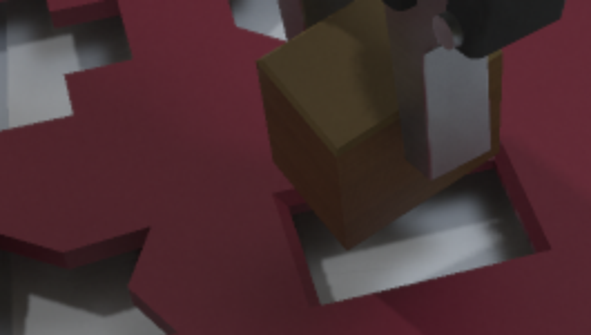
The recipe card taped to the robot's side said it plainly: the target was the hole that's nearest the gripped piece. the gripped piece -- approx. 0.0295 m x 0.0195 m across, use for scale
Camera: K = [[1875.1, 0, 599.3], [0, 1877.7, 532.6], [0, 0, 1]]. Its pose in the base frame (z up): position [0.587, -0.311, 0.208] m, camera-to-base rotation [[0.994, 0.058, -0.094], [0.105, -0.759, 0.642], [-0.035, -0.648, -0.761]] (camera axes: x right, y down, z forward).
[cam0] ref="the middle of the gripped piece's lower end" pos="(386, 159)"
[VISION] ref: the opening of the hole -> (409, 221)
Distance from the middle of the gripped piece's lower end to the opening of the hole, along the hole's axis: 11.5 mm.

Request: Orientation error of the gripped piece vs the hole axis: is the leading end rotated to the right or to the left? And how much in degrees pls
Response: Left, 3°
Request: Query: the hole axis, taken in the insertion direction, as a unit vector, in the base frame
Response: [0.00, 0.00, -1.00]
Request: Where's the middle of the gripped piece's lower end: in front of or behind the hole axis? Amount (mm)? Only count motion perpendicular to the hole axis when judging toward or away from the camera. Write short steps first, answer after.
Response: Leading end at (386, 159), hole at (409, 221)
Gap along the axis ≈ 11.5 mm
Pushed straight in, it lands at (395, 216)
Its miss has a component of 6.3 px away from the viewer
Scale that way ≈ 4.0 px/mm
Offset = 6.3 / 4.0 = 1.6 mm
=> Behind, 1.6 mm
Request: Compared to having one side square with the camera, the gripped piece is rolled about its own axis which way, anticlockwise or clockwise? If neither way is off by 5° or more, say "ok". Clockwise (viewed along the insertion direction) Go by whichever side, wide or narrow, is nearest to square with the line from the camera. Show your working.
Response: Across its leading end, its midline runs from (313, 206) to (457, 114)
Square to the camera, that would run from (297, 163) to (475, 155)
So it's rolled about 33° anticlockwise
=> Anticlockwise
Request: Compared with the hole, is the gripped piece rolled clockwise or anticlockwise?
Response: Anticlockwise
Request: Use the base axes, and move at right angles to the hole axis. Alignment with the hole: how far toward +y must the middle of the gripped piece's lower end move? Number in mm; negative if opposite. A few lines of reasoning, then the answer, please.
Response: Move to the right ≈ 2.1 mm, along [0.96, 0.27, 0.00]
Move away from the viewer ≈ -1.6 mm, along [-0.27, 0.96, 0.00]
y: 2.1 × 0.27 + -1.6 × 0.96 = -1.0 mm
=> -1.0
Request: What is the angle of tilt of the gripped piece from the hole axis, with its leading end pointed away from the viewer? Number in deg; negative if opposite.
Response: 21
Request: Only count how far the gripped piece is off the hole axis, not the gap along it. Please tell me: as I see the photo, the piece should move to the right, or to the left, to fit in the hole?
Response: To the right
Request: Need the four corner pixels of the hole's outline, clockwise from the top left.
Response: (286, 197), (492, 150), (536, 244), (319, 296)
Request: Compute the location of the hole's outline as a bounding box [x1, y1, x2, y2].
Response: [286, 150, 536, 296]
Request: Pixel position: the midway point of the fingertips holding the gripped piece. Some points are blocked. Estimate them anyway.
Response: (389, 106)
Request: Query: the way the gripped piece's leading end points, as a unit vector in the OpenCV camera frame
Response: [-0.07, 0.34, 0.94]
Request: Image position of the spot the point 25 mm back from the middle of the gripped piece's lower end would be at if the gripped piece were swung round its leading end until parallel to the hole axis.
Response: (366, 24)
